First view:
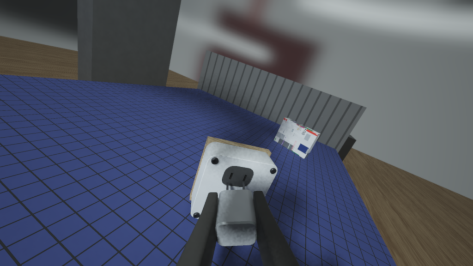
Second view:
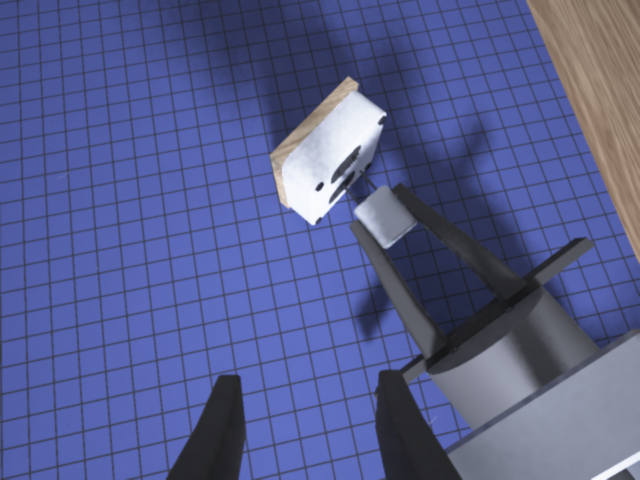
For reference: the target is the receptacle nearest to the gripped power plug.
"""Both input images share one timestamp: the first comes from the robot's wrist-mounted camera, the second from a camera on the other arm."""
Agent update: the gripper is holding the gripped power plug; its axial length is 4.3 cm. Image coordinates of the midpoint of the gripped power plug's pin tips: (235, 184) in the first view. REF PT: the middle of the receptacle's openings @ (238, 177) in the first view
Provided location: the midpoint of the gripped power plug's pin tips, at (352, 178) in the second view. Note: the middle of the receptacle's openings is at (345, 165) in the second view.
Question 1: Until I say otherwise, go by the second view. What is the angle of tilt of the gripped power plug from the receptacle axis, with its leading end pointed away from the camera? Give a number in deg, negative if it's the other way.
4
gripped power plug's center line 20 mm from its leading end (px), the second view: (374, 204)
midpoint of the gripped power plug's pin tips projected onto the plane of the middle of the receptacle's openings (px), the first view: (233, 178)
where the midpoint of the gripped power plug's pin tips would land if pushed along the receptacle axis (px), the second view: (342, 170)
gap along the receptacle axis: 7.6 mm
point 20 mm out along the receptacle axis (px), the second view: (372, 186)
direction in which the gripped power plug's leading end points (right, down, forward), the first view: [-0.03, -0.39, 0.92]
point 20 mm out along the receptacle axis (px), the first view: (243, 194)
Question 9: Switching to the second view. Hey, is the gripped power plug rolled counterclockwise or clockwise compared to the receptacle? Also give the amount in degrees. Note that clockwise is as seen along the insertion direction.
20° counterclockwise
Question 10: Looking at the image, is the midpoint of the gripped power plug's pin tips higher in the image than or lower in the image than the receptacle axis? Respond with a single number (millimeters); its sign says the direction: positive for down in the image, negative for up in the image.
3.8
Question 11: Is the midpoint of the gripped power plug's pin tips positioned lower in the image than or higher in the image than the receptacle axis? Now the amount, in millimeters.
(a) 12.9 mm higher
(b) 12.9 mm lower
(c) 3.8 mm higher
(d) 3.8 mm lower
d
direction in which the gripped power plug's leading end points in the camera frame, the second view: [-0.62, -0.77, 0.19]
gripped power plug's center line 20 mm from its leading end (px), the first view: (235, 203)
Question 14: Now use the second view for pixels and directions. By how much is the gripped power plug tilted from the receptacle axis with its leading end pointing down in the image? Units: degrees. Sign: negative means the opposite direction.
-10
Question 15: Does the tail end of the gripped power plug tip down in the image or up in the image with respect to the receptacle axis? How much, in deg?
10° down
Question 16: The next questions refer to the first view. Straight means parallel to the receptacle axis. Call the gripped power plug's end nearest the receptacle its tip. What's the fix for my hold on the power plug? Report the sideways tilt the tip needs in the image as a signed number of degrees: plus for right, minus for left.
-9°
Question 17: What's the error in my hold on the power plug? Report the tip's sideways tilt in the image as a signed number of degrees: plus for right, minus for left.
9°
